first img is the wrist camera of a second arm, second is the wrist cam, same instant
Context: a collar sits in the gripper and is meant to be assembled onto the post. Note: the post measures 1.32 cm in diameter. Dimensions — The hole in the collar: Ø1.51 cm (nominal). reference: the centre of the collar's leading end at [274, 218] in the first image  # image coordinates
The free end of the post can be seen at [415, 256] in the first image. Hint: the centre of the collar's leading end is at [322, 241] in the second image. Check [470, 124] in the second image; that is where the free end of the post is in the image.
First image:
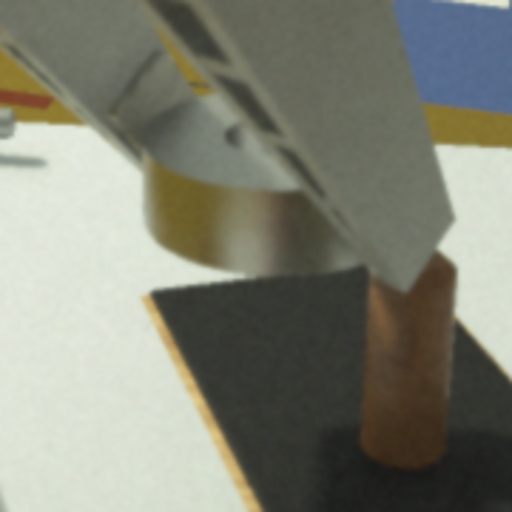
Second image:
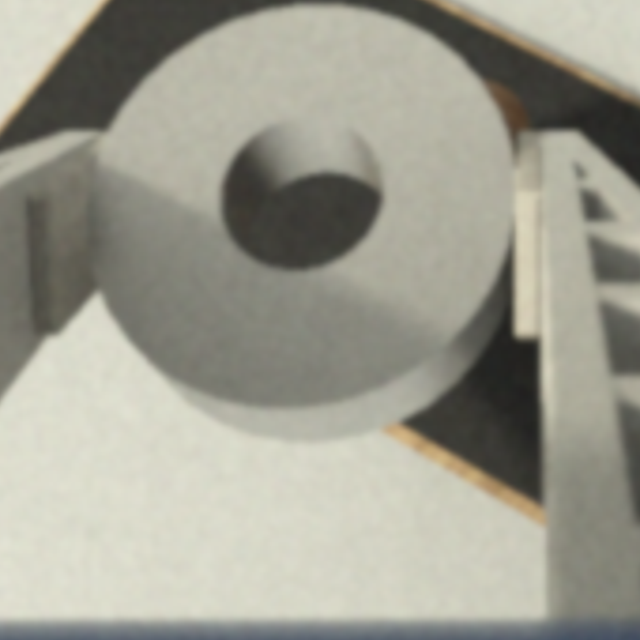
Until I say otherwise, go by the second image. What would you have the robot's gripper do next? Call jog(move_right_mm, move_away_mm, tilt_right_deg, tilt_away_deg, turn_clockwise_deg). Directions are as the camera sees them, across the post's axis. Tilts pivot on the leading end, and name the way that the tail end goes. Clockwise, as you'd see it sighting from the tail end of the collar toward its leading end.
jog(17.7, 12.0, 0, 0, 0)
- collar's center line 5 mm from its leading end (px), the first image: [275, 187]
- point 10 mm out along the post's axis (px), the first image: [418, 196]
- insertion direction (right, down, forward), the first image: [0.03, 0.91, 0.42]
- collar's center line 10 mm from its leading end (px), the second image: [307, 205]
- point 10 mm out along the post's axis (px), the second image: [466, 84]
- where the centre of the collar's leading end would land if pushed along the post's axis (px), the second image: [331, 264]
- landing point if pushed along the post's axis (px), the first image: [273, 259]
